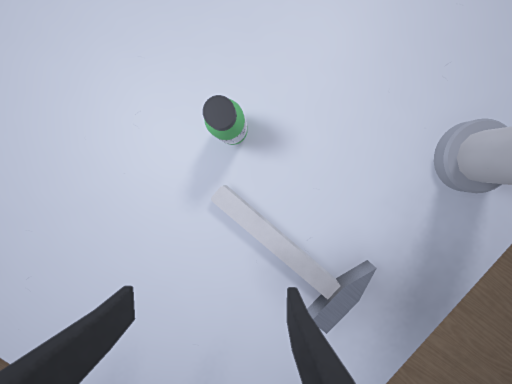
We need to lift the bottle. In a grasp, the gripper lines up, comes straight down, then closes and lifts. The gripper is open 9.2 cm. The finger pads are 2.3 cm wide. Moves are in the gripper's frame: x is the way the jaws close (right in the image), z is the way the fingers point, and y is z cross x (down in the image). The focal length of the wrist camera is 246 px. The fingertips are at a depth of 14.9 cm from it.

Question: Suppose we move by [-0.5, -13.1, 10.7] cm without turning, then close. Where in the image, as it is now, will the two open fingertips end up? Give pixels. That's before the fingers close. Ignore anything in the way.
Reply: [176, 115] and [271, 115]

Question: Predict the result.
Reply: It's held firmly, and lifts cleanly.
